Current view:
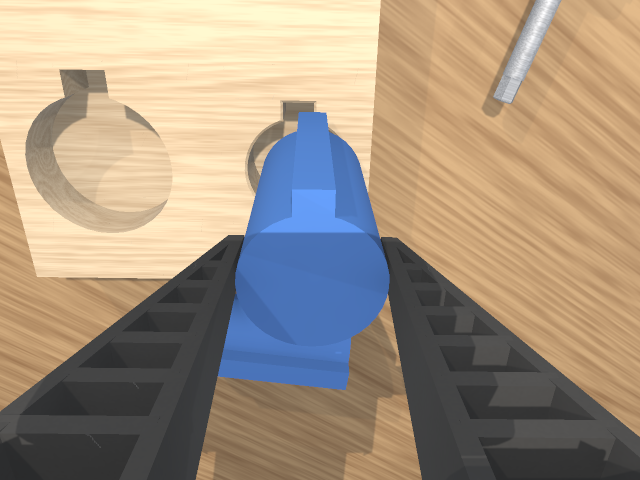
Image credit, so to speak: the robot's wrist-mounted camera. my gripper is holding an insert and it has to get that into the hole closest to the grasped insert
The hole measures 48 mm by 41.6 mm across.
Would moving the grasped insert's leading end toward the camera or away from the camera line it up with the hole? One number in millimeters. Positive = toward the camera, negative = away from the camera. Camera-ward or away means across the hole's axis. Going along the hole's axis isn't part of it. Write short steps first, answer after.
Tip at [311, 178], hole at [298, 171]
Gap along the axis ≈ 3.6 mm
Pushed straight in, it lands at [311, 175]
Its miss has a component of 3.2 px away from the camera
Scale that way ≈ 2.34 px/mm
Offset = 3.2 / 2.34 = 1.4 mm
=> 1.4
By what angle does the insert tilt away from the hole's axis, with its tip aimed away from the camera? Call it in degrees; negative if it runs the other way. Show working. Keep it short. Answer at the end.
If it were straight, the insert would be seen about 20° from end-on
It's seen about 20° from end-on
Its tail end leans 20 - 20 = 0°
=> 0
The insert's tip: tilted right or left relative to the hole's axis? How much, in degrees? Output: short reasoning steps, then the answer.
Tip at [311, 178]
50 mm back along its center line: [312, 233]
If it were straight, that would be at [310, 232]
The difference has a component of 1.6 px right
At about 3.19 px/mm, that's 1.6 / 3.19 = 0.5 mm
Its tail end leans asin(0.5 / 50) = 1° that way, so its tip points left
=> Left, 1°
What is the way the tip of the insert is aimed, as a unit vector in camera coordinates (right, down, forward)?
[-0.02, -0.45, 0.89]
